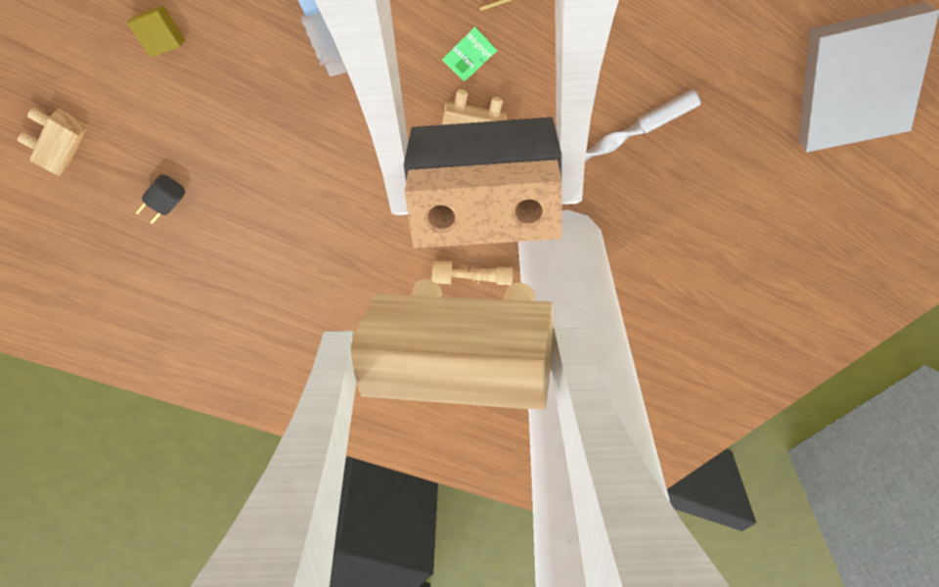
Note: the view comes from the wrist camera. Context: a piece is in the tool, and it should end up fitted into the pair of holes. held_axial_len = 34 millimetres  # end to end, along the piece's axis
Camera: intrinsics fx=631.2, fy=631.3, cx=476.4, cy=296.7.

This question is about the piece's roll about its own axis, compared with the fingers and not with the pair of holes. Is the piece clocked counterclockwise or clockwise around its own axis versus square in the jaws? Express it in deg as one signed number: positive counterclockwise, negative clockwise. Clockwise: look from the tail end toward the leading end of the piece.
+6

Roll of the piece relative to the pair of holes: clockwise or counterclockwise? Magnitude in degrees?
Counterclockwise, 1 deg

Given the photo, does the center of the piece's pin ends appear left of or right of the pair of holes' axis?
Left

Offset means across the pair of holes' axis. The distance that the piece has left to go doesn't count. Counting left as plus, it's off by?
3.2 mm

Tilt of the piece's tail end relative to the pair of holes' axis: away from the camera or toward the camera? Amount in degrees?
Away, 1 deg

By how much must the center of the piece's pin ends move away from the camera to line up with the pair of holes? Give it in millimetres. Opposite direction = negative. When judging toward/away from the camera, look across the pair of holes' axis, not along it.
-10.3

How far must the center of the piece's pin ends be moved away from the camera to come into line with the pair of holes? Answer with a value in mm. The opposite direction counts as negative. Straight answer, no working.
-10.3

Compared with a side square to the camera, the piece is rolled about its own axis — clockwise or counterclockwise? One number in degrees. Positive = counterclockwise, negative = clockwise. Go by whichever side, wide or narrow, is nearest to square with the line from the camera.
+19
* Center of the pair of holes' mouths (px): (485, 215)
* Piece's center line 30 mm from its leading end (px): (450, 367)
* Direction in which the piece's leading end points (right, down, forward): [0.18, -0.61, 0.77]
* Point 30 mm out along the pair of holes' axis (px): (486, 274)
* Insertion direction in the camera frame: [0.00, -0.60, 0.80]
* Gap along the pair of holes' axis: 23.1 mm
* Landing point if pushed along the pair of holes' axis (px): (474, 245)
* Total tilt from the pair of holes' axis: 10 deg
